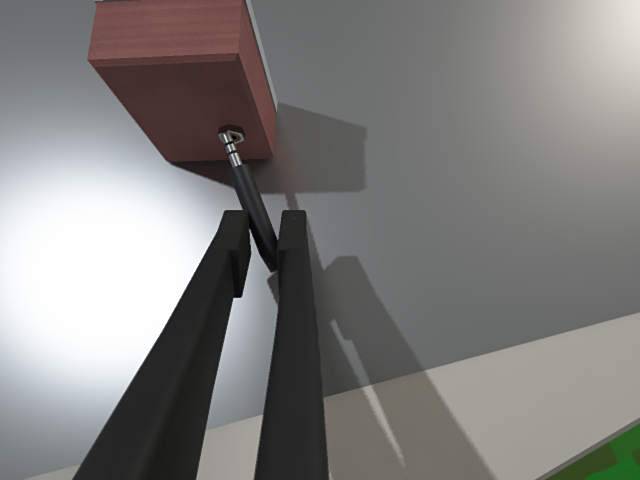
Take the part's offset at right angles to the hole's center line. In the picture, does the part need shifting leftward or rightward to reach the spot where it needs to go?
It needs shifting rightward.

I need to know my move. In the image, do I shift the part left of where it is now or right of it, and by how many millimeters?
Right of it, 2.4 mm

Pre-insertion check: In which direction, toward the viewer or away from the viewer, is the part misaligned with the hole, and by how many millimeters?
Toward the viewer, 7.8 mm

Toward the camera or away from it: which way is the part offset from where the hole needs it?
Toward

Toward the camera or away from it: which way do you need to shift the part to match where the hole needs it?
Away

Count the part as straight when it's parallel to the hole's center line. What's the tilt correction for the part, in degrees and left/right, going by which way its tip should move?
23° right

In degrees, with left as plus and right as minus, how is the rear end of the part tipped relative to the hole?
-23°

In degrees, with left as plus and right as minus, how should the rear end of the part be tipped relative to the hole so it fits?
+23°

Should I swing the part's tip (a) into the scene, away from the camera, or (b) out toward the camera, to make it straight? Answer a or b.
a

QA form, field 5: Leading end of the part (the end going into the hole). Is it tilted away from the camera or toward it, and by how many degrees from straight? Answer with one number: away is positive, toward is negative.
-6°

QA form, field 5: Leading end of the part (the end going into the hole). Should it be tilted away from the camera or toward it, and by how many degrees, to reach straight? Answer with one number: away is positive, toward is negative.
6°
